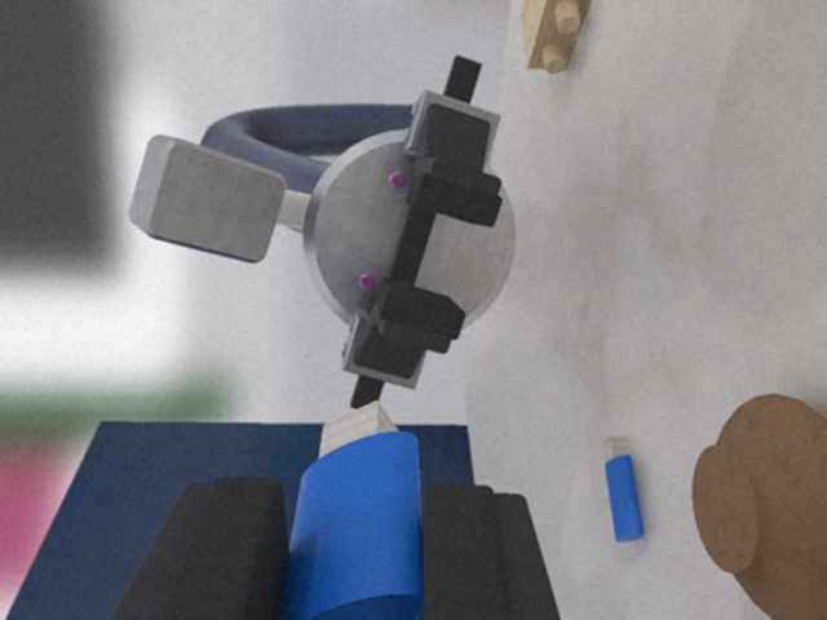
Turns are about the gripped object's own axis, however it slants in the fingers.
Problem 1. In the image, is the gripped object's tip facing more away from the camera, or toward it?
away

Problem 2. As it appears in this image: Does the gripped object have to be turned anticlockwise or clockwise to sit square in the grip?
clockwise

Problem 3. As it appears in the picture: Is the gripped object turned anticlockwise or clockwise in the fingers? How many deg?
anticlockwise, 29°

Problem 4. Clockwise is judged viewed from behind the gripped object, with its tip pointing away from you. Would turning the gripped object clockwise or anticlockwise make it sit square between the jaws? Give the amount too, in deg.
clockwise, 29°
